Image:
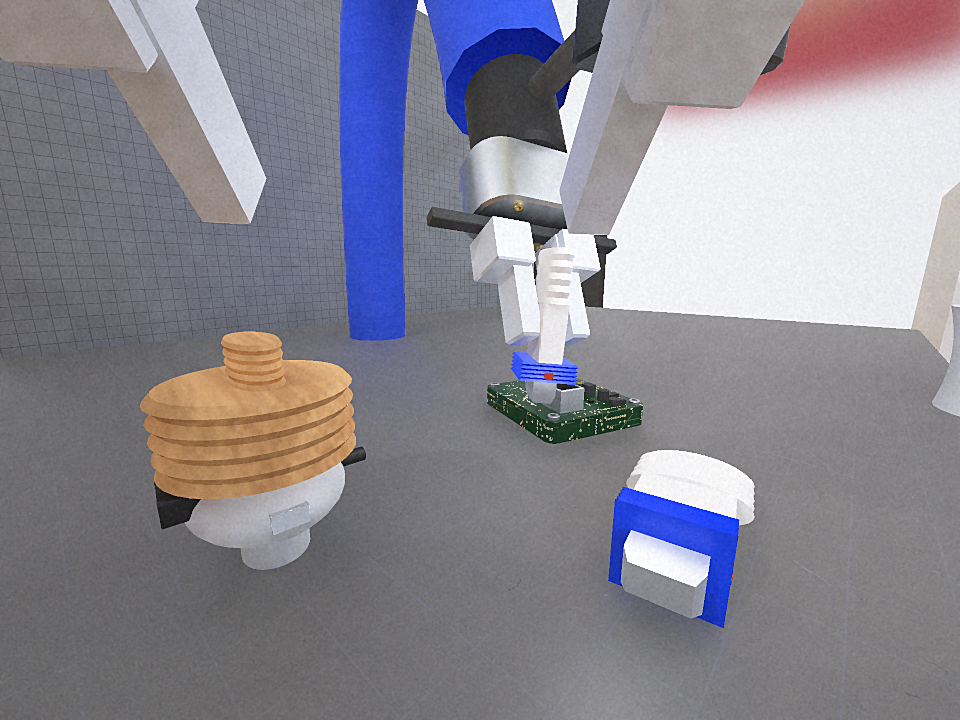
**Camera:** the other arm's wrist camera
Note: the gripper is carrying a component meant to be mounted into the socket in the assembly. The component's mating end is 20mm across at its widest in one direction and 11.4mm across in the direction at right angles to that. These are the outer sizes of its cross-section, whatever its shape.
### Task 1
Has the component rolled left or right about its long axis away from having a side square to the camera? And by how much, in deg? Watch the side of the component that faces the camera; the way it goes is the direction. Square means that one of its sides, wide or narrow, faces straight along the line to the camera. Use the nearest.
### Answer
Right, 14 degrees
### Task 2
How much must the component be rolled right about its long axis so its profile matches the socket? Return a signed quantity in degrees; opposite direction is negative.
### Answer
22
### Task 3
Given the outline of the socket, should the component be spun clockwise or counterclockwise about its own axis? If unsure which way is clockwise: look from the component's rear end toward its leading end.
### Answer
Counterclockwise
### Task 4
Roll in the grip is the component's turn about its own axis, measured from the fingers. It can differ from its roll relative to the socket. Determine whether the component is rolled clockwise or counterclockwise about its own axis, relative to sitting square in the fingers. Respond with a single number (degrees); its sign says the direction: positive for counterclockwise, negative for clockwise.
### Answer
-22
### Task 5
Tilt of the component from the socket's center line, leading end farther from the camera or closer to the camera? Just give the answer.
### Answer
Closer
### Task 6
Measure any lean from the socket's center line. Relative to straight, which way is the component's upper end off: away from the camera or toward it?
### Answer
Its upper end is off away from the camera.
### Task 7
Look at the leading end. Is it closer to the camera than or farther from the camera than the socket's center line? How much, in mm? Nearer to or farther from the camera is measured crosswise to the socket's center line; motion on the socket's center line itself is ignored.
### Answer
Closer, 33.1 mm
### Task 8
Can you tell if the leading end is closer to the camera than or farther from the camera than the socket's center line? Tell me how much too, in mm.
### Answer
Closer, 33.1 mm
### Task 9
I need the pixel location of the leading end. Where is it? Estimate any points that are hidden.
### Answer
(538, 398)
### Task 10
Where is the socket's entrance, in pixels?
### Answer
(559, 384)
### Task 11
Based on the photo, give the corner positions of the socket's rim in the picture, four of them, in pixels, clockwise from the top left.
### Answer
(541, 380), (557, 378), (579, 387), (561, 390)
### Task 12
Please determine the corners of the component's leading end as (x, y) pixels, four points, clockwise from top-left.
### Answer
(527, 394), (543, 395), (550, 403), (532, 402)
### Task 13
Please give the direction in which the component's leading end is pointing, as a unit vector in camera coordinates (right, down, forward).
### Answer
[-0.09, 0.98, 0.17]
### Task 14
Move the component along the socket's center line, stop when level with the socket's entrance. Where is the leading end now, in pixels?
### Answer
(538, 400)
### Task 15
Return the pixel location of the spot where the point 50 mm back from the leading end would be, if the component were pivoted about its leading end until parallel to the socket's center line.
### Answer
(541, 301)
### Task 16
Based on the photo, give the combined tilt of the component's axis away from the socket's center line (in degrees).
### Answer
6 degrees
